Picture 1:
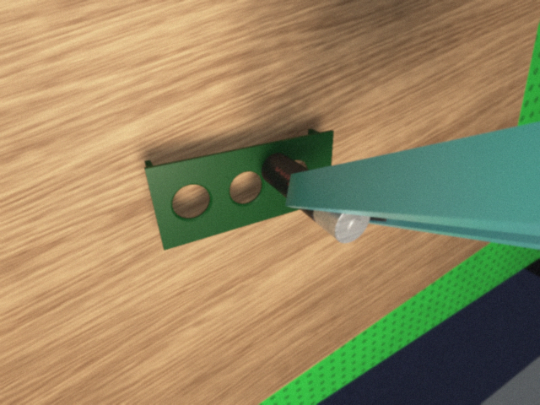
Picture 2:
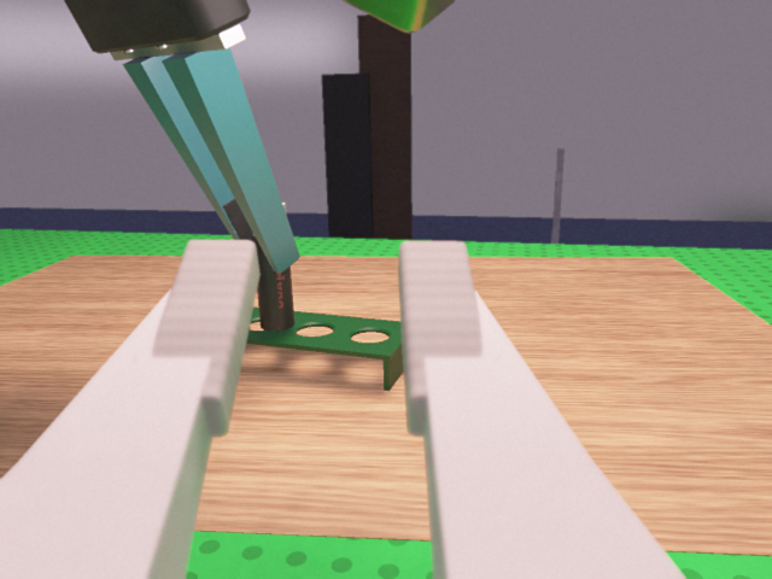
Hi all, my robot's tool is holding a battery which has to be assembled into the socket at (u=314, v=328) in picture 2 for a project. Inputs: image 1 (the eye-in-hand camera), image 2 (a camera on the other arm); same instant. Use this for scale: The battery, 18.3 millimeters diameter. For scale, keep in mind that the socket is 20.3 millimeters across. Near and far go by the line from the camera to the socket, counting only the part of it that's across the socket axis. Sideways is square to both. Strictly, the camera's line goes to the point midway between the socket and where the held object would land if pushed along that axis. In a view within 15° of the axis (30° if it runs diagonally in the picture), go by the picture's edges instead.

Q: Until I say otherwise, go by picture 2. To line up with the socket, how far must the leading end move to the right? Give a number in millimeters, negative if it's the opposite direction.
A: 19
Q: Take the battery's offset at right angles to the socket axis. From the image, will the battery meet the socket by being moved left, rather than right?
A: No
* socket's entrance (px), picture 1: (247,189)
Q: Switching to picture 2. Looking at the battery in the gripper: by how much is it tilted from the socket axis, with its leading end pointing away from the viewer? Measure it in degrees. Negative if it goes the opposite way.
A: -1
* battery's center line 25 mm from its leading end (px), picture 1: (299,185)
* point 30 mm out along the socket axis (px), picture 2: (311,275)
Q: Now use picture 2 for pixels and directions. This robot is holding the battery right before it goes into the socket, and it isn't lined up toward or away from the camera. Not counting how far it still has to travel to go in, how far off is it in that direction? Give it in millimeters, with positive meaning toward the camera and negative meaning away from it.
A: +2 mm
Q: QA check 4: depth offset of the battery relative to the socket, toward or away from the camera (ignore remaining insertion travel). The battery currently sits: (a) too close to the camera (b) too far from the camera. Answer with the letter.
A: a
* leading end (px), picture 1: (275,168)
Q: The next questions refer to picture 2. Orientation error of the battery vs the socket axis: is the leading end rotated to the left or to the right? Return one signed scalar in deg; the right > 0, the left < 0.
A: 1
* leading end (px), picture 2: (277,325)
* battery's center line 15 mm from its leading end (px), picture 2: (275,298)
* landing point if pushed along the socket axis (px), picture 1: (272,165)
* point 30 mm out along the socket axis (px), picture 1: (271,213)
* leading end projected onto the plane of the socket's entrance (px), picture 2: (278,332)
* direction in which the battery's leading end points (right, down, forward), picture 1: [-0.47, -0.43, 0.77]
